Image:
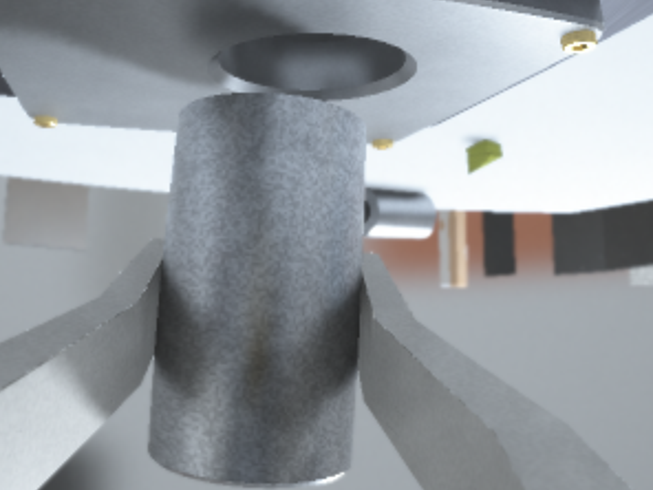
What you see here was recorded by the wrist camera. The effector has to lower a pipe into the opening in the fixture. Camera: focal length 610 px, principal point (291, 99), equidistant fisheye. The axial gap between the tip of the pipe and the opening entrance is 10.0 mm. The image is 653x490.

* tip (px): (272, 126)
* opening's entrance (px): (312, 72)
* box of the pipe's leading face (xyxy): [178, 92, 366, 151]
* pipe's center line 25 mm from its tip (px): (262, 260)
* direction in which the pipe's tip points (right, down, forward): [0.06, -0.94, 0.35]
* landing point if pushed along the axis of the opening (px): (272, 75)
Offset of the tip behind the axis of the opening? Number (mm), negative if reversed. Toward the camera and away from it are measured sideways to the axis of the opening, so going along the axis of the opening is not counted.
+1.8
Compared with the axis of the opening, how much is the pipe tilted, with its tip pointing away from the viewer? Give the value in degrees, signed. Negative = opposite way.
+4
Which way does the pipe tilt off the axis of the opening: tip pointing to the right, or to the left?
right
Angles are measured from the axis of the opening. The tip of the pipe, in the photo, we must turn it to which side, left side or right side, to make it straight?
left
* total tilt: 5°
